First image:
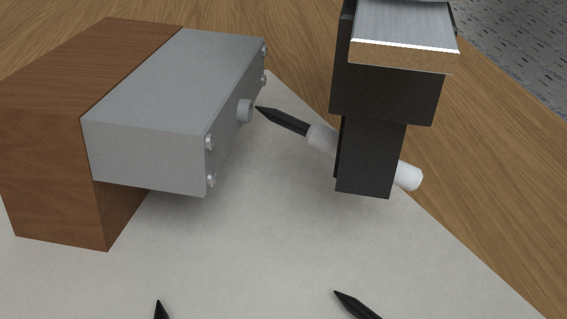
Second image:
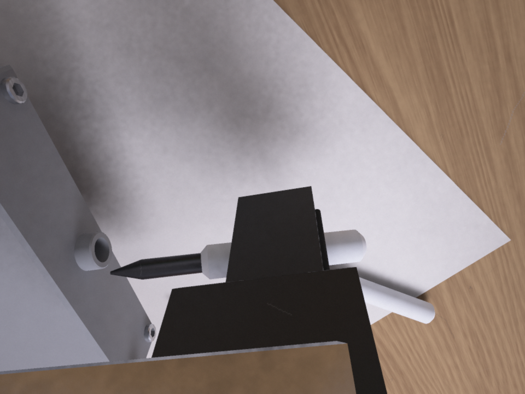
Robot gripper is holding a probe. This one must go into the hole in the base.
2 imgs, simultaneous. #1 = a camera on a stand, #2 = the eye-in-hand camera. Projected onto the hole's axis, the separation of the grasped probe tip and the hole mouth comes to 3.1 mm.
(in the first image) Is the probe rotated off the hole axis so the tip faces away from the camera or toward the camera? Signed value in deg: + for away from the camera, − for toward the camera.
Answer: 4.4

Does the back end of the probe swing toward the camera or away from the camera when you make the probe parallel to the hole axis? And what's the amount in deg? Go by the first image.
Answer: Away, 4.4 degrees

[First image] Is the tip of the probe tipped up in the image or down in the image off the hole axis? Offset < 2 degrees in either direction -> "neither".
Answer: Up

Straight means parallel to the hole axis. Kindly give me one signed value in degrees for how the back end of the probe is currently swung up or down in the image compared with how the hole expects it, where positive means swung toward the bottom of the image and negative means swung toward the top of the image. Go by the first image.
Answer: +16.5°

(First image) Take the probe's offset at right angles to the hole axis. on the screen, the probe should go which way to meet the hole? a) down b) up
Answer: a

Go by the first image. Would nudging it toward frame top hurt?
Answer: Yes

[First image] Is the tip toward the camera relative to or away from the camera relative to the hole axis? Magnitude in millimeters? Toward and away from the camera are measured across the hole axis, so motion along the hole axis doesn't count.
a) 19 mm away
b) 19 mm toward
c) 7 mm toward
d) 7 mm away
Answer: c
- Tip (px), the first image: [255, 106]
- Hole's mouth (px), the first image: [250, 112]
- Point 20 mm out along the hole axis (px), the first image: [293, 117]
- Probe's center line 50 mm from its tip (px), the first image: [358, 154]
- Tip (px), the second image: [110, 272]
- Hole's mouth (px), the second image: [102, 249]
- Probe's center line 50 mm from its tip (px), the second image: [278, 254]
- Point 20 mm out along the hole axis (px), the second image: [164, 241]
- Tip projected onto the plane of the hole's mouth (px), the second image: [100, 274]
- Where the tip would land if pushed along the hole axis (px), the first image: [248, 105]
